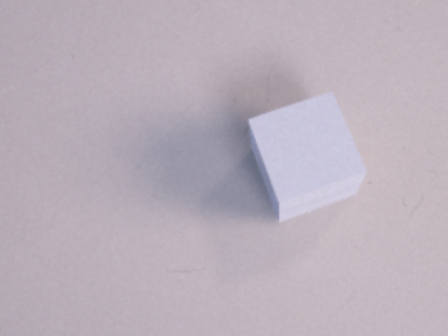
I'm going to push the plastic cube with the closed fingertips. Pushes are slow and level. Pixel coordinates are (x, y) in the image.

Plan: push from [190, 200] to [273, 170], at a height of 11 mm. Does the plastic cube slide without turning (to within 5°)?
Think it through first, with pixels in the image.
In the image, it goes mostly right.
The center of mass is at [304, 159].
The push's line passes through the center of mass.
Pushing right, through the center of mass, slides it with almost no turn.
Answer: Yes.
